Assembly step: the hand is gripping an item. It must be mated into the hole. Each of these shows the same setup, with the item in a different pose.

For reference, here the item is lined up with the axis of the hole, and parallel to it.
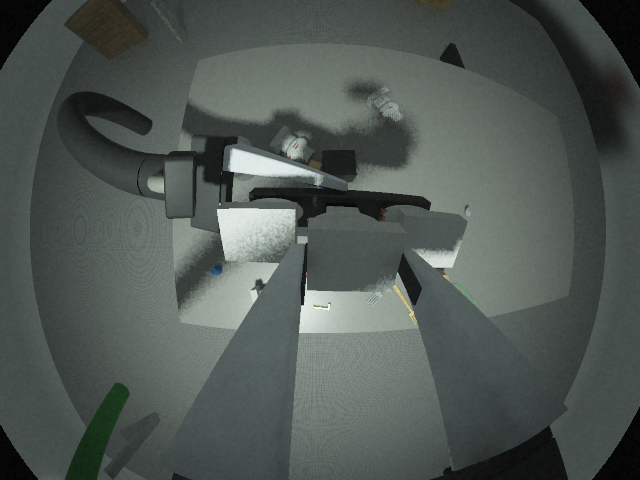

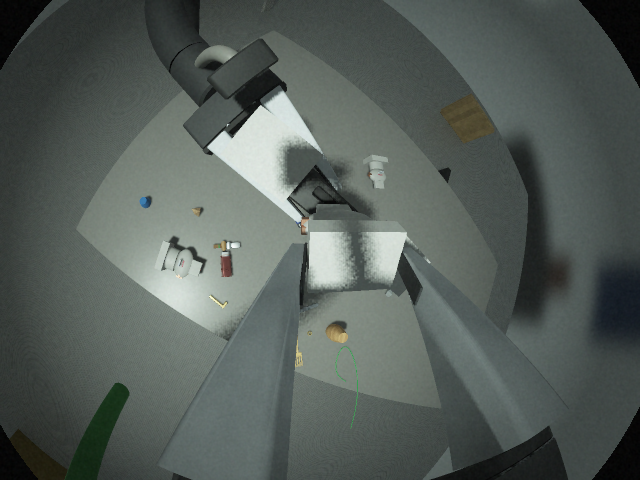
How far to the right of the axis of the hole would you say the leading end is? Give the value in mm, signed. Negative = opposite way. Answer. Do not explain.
1.5
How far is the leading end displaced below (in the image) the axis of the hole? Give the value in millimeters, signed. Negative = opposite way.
5.3
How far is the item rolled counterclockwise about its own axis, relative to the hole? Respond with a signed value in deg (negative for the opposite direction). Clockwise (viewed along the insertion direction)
39
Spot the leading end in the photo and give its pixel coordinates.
[332, 208]
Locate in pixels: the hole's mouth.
[326, 199]
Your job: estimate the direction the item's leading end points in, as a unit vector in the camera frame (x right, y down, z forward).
[-0.10, -0.52, 0.85]

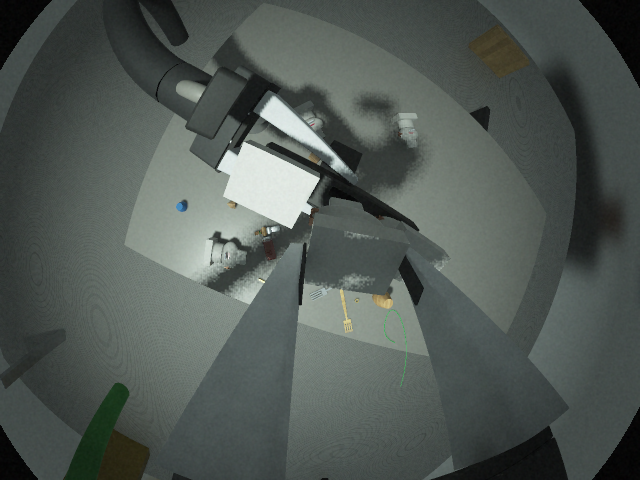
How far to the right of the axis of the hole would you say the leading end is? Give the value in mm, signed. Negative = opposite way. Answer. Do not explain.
0.0
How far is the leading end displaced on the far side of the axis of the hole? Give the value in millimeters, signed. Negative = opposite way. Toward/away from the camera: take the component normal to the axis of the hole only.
0.0
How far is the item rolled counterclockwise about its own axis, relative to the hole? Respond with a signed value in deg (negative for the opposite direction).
18
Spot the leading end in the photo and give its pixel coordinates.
[345, 204]
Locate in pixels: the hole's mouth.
[343, 197]
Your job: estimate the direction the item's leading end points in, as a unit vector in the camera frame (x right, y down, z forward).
[0.05, -0.57, 0.82]

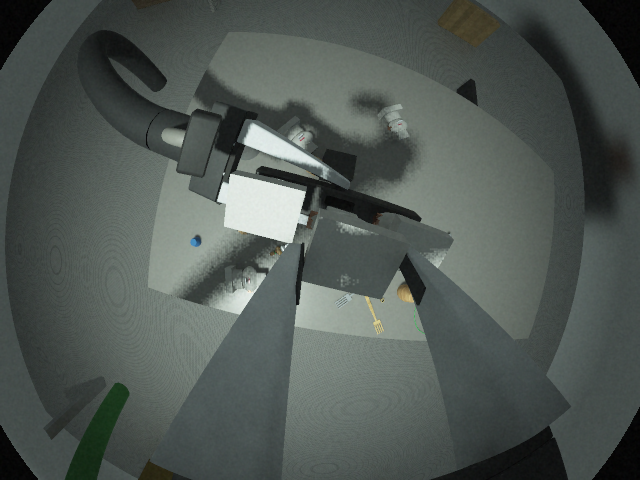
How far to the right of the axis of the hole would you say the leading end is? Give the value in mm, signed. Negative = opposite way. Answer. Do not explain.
-1.5
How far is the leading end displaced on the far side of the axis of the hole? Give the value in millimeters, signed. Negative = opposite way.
2.9
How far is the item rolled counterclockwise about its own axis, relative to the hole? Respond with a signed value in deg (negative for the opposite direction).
-1
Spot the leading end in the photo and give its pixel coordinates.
[340, 214]
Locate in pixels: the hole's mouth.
[339, 203]
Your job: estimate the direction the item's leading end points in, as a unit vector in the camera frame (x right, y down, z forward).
[0.01, -0.46, 0.89]

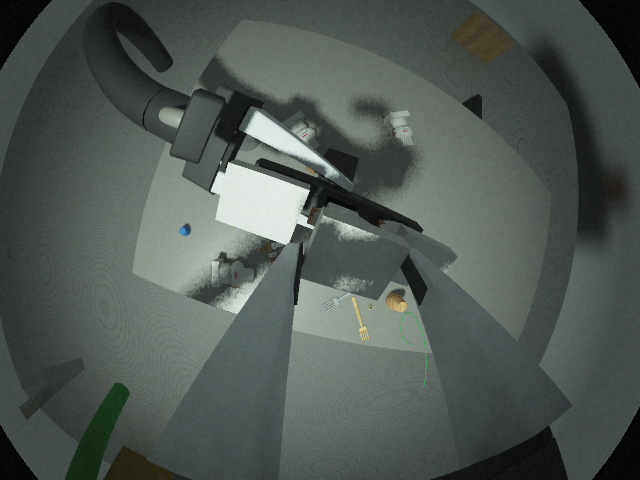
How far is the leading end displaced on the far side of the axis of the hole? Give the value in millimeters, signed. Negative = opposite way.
2.0
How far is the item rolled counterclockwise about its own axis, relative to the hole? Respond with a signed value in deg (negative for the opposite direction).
1
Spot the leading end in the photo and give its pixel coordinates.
[341, 211]
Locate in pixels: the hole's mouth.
[340, 206]
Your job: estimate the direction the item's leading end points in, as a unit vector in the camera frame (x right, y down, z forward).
[0.02, -0.49, 0.87]

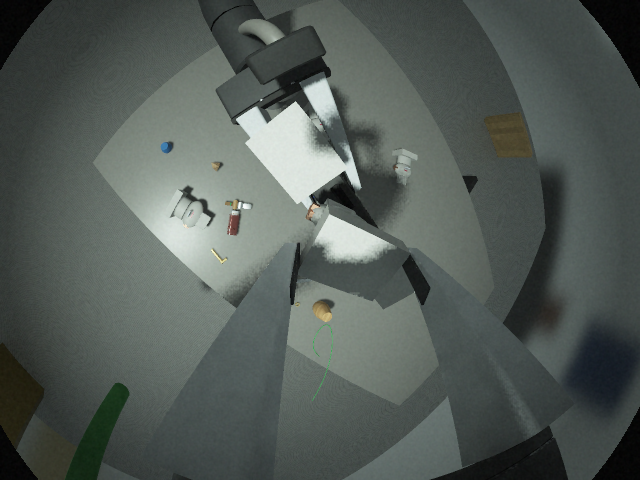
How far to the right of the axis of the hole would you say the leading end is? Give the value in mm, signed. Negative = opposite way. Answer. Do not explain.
-5.8
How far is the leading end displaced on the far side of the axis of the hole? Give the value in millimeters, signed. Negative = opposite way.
1.6
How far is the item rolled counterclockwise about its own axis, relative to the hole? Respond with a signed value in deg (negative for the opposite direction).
27
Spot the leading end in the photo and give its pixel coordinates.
[339, 208]
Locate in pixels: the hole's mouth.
[342, 198]
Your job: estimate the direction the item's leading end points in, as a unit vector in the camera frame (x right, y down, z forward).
[-0.01, -0.52, 0.85]

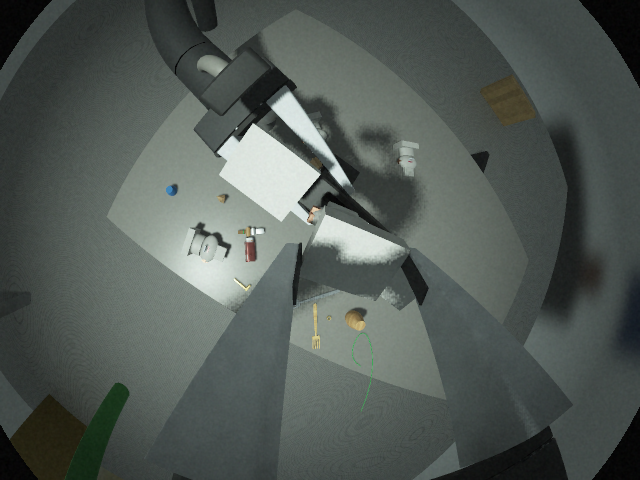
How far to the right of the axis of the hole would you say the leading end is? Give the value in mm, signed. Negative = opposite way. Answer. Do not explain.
3.0
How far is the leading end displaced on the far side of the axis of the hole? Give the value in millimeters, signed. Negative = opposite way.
2.7
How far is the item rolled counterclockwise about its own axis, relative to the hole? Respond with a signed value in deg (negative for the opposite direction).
17
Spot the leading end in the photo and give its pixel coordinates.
[341, 211]
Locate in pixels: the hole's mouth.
[337, 205]
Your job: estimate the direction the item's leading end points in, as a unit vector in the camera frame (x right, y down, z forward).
[0.02, -0.49, 0.87]
